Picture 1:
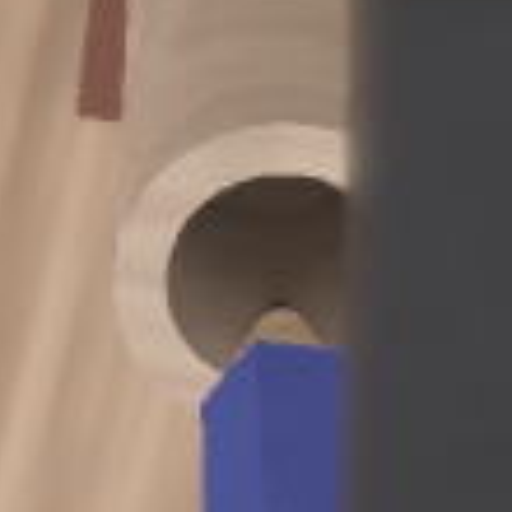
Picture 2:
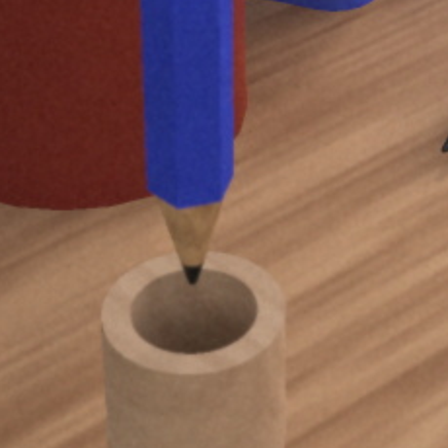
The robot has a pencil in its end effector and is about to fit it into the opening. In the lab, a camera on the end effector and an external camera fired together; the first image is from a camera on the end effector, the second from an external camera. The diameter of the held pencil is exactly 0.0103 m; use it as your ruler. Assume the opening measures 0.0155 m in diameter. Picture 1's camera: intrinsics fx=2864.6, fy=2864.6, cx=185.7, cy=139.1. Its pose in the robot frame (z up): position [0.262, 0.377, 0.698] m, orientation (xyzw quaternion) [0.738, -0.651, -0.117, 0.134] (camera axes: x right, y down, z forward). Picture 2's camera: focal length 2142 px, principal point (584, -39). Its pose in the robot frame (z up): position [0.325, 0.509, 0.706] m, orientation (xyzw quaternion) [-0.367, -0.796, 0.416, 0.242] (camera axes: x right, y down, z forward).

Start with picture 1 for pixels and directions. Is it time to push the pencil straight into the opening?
Yes. It's lined up and straight, so push it straight in.

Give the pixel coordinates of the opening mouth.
(282, 283)

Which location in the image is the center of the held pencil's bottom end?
(279, 306)

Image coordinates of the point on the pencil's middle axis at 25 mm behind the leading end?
(293, 487)

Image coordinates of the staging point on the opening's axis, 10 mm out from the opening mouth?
(288, 346)

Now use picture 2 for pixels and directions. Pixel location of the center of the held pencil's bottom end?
(192, 282)

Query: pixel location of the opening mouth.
(194, 310)

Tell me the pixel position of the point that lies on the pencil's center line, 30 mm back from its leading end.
(188, 82)

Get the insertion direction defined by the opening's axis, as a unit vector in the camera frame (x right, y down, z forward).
[-0.08, 0.84, 0.54]

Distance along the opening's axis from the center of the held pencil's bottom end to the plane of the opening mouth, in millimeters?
5.2 mm

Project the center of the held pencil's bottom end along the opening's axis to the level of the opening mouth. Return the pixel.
(193, 314)

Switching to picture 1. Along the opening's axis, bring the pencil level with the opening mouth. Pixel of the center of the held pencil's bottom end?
(276, 274)
